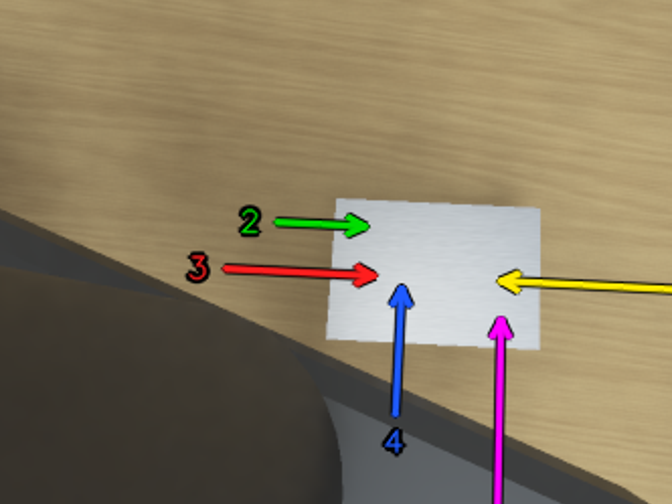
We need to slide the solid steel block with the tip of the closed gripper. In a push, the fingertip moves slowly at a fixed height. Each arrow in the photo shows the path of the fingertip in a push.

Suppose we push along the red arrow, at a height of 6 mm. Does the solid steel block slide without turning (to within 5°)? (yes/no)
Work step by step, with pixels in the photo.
The push goes from [225, 268] to [373, 275].
In the photo, it goes mostly right.
The center of mass is at [433, 276].
The push's line passes through the center of mass.
Pushing right, through the center of mass, slides it with almost no turn.
Answer: yes
